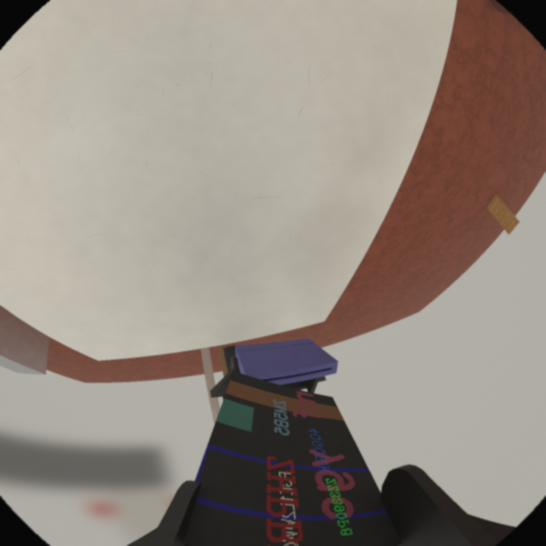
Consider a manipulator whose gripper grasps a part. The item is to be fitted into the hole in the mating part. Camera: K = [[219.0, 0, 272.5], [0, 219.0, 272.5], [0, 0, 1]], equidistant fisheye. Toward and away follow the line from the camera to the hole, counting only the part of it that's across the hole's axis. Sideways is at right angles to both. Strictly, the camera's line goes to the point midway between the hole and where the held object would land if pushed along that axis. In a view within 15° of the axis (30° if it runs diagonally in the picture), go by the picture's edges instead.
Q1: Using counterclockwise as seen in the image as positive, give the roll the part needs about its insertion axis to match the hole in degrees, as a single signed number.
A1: 19
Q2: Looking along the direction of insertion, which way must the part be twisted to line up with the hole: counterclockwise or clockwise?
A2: counterclockwise
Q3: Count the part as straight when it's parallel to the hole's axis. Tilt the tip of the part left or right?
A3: Left
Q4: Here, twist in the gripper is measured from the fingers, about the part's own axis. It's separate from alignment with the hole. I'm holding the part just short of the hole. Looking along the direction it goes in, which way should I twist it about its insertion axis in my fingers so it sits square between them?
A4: Counterclockwise
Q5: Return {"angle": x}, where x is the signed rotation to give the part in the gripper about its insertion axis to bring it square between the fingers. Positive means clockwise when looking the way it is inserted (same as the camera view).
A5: {"angle": -19}
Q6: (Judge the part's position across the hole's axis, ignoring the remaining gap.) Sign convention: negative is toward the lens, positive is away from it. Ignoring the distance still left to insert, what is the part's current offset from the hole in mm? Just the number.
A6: -17
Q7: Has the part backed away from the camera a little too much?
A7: No
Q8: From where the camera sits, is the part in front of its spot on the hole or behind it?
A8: in front
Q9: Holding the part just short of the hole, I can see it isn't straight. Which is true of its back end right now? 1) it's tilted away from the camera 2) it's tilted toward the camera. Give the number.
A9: 2
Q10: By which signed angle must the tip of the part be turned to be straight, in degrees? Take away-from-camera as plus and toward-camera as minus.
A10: -12°
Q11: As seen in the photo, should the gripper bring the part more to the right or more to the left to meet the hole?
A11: It should bring it more to the right.
